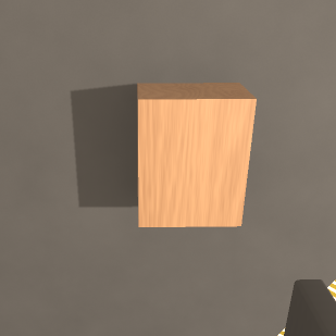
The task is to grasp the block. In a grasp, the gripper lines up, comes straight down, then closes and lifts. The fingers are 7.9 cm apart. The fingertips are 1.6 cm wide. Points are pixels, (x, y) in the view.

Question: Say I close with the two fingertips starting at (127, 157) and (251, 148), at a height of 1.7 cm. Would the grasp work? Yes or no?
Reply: Yes
